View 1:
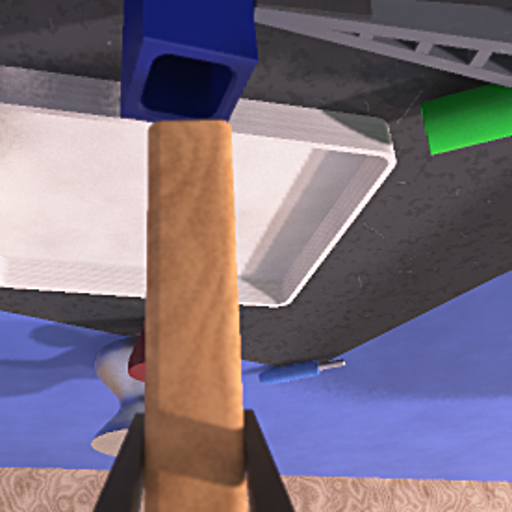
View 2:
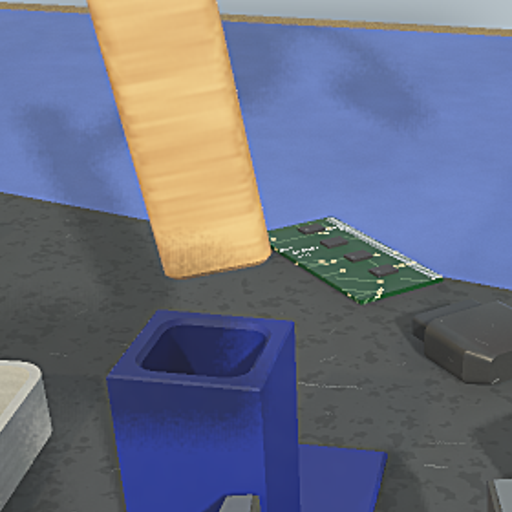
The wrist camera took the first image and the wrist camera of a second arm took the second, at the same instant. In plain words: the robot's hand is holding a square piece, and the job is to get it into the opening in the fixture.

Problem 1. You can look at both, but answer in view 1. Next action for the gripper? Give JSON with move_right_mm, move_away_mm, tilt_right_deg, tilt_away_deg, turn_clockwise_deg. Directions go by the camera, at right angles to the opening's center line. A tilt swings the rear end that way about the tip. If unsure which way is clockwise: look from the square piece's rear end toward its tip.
{"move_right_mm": -0.8, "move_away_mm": 3.4, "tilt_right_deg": 1, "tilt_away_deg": -9, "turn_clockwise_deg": 18}

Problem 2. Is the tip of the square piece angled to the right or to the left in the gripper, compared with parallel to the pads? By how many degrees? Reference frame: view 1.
1° right

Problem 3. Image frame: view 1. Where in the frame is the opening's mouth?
[185, 91]

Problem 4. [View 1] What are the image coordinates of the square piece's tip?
[190, 139]

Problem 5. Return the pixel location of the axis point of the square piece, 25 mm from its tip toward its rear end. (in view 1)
[192, 250]

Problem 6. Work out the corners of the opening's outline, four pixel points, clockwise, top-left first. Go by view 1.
[155, 53], [237, 70], [212, 124], [137, 111]

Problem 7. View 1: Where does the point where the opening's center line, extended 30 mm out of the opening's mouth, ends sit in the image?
[188, 201]

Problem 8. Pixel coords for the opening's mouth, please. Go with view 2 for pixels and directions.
[205, 346]

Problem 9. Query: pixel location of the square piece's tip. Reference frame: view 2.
[218, 254]

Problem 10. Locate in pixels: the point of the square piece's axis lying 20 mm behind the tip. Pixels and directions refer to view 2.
[186, 129]

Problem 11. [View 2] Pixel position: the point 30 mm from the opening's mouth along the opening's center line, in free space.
[189, 170]

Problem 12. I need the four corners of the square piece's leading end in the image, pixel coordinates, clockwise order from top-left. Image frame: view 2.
[172, 246], [261, 229], [267, 263], [171, 282]

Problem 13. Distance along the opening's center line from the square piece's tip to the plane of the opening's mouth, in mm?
16.7 mm

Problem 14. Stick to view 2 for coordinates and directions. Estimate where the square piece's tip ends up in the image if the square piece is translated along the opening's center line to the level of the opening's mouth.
[225, 347]

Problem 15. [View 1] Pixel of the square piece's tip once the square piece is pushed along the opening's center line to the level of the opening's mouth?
[188, 80]
